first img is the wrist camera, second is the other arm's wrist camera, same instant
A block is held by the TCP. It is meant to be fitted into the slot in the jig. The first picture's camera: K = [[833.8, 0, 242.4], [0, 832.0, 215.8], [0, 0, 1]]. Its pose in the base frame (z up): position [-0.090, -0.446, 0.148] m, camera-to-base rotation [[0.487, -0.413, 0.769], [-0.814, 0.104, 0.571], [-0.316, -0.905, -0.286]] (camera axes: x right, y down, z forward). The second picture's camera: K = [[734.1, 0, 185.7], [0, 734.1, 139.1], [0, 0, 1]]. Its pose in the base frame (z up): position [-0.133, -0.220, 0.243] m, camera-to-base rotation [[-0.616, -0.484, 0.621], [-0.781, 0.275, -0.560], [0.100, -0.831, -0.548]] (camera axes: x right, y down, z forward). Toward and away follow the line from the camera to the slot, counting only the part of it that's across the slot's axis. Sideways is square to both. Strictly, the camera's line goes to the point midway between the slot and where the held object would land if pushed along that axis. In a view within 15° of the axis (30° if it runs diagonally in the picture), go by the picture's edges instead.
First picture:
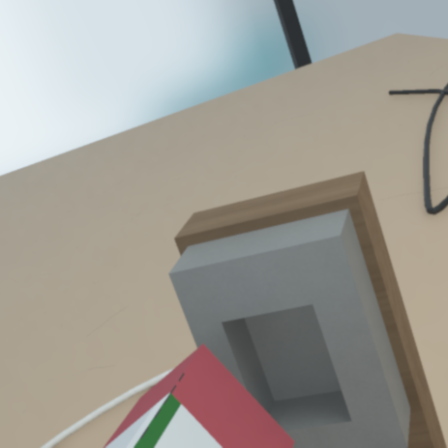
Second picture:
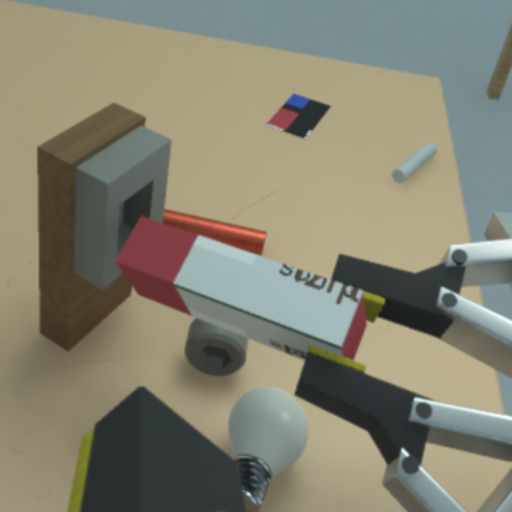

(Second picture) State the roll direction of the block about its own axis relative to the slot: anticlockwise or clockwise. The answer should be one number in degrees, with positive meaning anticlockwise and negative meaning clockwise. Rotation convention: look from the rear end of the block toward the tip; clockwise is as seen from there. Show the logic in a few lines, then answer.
Across its tip, its midline runs from (127, 278) to (151, 234)
Matched to the slot, that would run from (124, 271) to (153, 242)
So it's rolled about 27° anticlockwise
So: +27

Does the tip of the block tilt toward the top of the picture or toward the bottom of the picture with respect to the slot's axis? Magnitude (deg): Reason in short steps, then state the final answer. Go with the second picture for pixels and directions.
Tip at (139, 256)
50 mm back along its center line: (268, 303)
If it were straight, that would be at (261, 325)
The difference has a component of 22.5 px toward the top of the picture
At about 3.12 px/mm, that's 22.5 / 3.12 = 7.2 mm
Its rear end leans asin(7.2 / 50) = 8° that way, so its tip points toward the bottom of the picture
So: 8 deg down

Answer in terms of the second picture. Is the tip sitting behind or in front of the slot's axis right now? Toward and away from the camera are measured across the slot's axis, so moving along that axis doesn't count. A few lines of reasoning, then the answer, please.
The second picture: tip at (139, 256), slot at (134, 221)
The first picture: tip at (216, 419), slot at (286, 371)
Let g be the gap along the axis, d the offset away from the second picture's camera, and s the offset downward in the second picture
s ≈ 10.2 mm
In the second picture it looks 7.4 mm out along the axis: 0.9 g + 0.44 d - 0.01 s = 7.4
In the first picture it looks -10.4 mm across the axis (right is positive): 0.97 d - 0.23 s = -10.4
Solving: g = 12.4 mm, d = -8.3 mm
So: in front
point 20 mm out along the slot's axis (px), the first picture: (268, 428)
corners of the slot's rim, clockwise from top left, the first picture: (221, 322), (312, 304), (351, 421), (263, 434)
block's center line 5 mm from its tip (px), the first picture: (210, 430)
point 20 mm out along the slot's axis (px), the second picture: (178, 245)
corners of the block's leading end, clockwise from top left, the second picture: (141, 215), (161, 251), (138, 294), (115, 261)
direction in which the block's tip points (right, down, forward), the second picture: [-0.86, -0.23, 0.45]
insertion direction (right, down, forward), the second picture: [-0.82, -0.38, 0.43]
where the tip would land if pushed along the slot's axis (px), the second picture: (112, 240)
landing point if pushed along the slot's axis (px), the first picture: (230, 385)
